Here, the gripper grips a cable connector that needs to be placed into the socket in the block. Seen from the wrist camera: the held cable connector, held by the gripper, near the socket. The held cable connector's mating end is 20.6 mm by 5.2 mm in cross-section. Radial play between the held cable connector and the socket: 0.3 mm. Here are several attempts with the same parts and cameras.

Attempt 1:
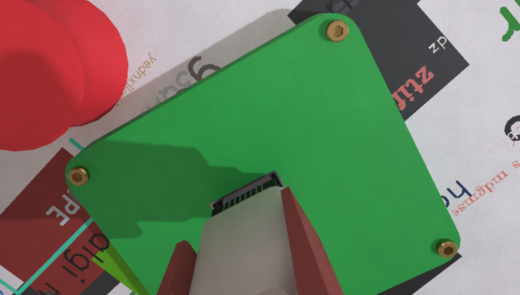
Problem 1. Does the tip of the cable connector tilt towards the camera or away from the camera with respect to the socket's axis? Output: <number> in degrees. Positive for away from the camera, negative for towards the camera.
0.0
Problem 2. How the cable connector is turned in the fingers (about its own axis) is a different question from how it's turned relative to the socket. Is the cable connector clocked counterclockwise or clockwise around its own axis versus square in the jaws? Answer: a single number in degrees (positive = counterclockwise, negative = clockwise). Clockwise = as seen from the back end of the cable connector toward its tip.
0.0
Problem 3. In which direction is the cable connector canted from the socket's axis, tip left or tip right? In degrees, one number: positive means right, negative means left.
0.0
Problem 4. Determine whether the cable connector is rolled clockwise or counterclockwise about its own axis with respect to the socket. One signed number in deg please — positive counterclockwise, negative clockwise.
0.0
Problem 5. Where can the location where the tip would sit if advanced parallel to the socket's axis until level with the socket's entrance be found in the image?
(247, 196)

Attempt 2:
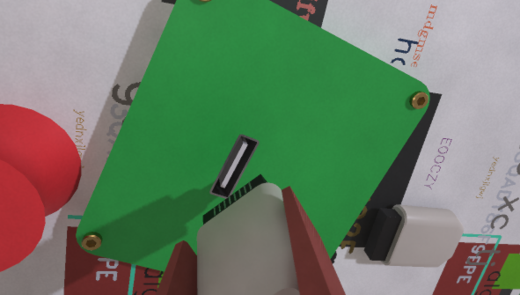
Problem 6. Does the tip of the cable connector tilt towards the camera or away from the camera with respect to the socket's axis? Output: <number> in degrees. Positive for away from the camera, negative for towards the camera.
+2.9
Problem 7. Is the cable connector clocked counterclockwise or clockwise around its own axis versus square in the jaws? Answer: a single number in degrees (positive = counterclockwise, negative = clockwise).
+5.2
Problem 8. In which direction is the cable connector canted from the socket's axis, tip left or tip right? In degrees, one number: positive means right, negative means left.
+0.3
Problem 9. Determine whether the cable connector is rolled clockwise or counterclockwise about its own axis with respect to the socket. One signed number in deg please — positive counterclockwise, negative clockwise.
-28.3
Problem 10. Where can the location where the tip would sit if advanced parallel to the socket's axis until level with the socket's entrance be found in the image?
(232, 180)

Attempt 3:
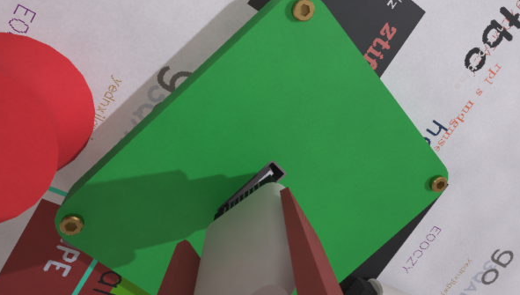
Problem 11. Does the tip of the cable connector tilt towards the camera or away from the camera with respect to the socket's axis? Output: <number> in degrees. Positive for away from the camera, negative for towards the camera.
+6.4
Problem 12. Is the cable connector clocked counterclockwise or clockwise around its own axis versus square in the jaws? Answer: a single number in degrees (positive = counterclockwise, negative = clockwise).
+9.2
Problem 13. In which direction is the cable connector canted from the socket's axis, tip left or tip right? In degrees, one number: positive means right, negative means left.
+9.9
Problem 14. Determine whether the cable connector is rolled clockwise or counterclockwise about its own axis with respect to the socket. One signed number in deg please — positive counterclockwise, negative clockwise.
-2.9
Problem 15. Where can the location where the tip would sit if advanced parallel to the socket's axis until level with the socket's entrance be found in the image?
(246, 196)

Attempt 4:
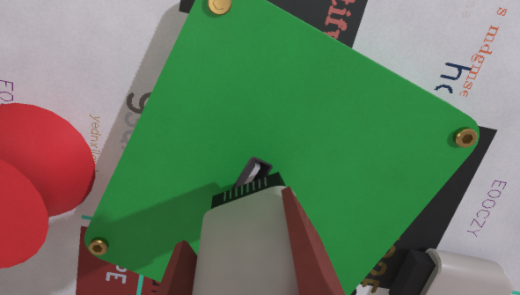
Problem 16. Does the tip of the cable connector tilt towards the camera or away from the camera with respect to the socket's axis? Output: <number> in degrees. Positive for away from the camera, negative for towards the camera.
-6.2
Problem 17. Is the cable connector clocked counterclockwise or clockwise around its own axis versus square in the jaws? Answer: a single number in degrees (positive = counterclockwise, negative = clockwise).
-4.5
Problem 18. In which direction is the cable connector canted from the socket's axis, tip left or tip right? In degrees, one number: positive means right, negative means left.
-0.3
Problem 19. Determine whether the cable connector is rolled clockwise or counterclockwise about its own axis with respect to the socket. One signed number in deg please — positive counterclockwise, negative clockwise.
-36.8
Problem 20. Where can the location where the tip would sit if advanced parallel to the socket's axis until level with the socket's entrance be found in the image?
(248, 185)

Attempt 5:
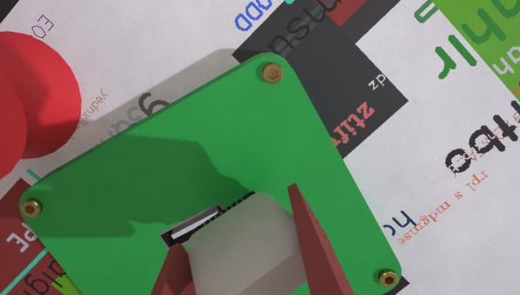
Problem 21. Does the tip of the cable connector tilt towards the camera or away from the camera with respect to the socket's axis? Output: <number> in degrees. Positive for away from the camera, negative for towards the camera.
+16.5
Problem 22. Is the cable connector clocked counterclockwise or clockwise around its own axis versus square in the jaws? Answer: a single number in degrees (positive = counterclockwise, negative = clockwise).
-2.6
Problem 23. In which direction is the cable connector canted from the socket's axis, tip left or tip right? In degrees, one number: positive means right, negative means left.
-13.4
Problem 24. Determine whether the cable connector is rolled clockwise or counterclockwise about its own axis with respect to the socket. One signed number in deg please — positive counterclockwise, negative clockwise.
-3.3
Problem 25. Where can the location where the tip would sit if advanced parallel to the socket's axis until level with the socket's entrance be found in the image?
(227, 207)

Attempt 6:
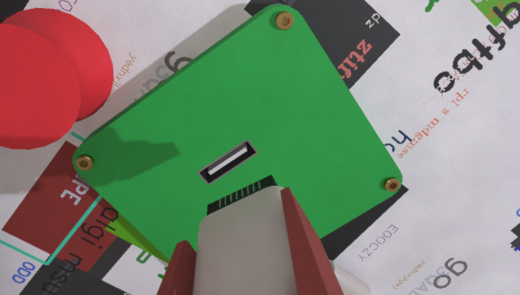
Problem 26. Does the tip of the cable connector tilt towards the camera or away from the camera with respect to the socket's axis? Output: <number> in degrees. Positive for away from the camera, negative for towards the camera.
-0.4
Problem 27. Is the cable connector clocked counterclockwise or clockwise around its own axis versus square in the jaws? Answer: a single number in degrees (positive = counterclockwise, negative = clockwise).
-2.9
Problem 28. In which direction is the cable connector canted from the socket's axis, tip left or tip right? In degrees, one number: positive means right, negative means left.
-0.3
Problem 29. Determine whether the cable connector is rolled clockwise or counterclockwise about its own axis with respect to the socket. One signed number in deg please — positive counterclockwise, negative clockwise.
-8.3
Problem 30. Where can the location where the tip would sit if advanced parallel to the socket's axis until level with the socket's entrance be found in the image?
(239, 153)

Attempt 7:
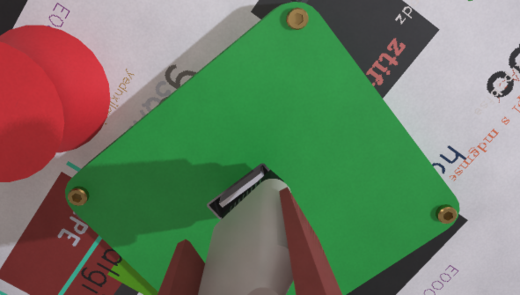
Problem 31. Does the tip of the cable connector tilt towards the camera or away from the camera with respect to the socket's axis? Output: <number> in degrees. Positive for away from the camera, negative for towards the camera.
-2.7
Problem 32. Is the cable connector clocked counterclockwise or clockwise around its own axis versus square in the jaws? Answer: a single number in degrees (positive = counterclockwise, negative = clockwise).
+17.8
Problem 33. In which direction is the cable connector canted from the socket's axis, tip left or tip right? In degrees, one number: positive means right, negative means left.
+3.4
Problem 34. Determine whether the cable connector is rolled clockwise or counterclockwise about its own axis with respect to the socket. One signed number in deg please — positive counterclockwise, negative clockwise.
+8.4
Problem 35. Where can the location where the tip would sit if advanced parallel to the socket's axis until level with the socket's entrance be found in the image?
(252, 188)

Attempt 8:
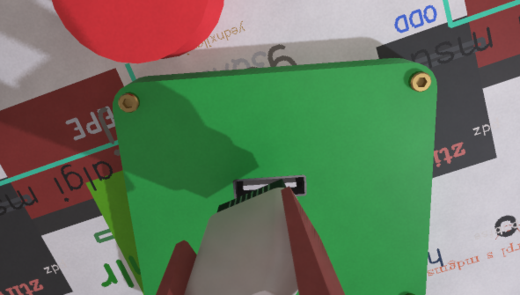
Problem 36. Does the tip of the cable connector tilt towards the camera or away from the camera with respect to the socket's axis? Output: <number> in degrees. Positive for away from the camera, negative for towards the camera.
-0.3
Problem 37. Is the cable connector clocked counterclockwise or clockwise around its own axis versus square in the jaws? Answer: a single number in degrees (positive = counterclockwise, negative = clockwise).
-2.1
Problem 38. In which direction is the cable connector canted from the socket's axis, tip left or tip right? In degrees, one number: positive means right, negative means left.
+5.0
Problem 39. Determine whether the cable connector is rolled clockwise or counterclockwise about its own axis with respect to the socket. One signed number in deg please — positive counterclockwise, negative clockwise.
+23.6
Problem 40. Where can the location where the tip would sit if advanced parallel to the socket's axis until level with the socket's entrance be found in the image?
(253, 187)
